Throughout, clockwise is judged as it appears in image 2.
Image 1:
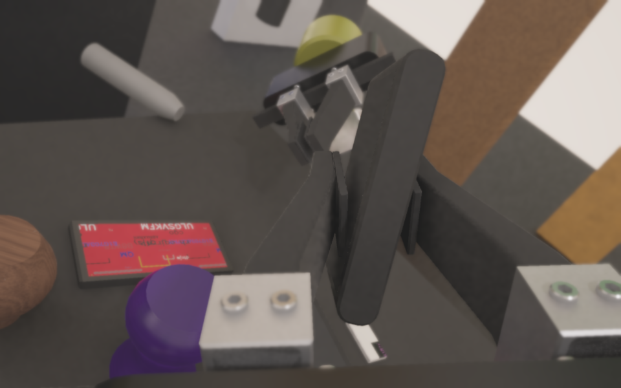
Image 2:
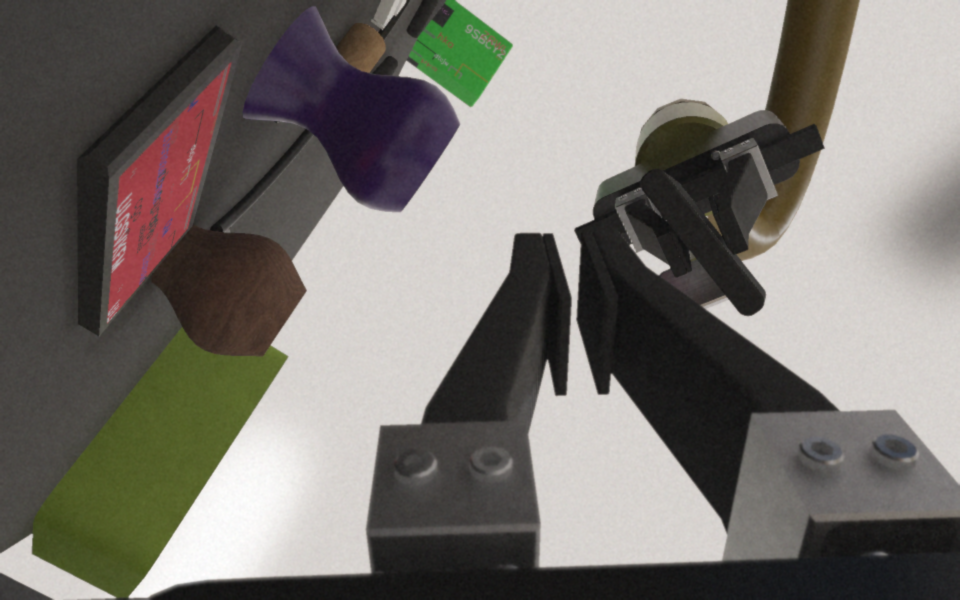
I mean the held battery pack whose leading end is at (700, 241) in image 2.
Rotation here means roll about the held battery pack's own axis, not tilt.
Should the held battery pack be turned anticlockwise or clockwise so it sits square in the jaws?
Clockwise

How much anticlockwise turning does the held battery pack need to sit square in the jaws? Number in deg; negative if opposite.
-15.5
